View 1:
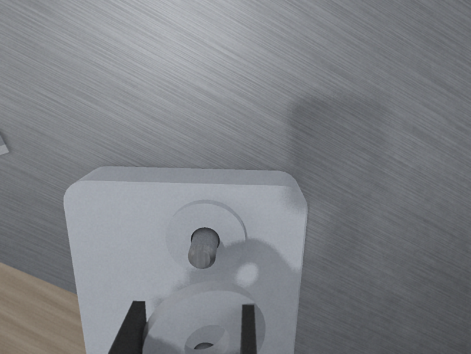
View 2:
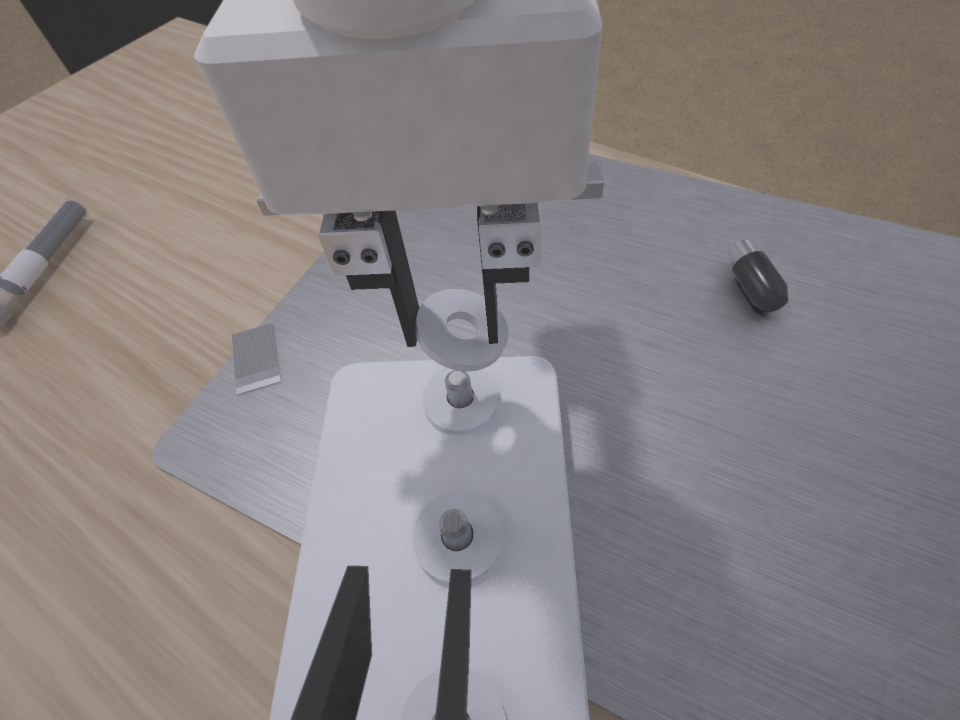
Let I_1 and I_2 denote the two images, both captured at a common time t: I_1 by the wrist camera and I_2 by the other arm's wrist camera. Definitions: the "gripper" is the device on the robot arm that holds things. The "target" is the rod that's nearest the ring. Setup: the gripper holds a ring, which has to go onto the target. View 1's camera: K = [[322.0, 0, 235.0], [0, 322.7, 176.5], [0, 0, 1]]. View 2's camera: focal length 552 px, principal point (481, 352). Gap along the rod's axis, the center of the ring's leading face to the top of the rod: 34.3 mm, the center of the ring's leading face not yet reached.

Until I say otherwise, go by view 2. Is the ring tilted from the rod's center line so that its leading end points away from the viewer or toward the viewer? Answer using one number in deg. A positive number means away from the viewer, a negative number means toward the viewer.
3.6
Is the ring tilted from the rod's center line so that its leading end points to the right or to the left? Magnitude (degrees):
17.6 degrees left
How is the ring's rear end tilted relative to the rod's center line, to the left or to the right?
right
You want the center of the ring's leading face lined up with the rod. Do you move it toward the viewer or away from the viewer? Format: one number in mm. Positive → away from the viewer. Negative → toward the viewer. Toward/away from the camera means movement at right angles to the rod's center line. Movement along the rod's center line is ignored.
2.8
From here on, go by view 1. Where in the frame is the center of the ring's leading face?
(204, 331)
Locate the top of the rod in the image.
(201, 259)
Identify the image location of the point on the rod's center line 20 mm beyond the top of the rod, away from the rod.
(193, 293)
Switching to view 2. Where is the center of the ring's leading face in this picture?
(460, 332)
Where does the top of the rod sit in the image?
(457, 378)
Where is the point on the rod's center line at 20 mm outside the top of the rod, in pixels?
(451, 350)
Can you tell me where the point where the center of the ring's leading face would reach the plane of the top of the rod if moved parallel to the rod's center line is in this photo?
(468, 381)
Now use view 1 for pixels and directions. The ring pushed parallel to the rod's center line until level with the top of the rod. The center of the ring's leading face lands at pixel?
(213, 264)
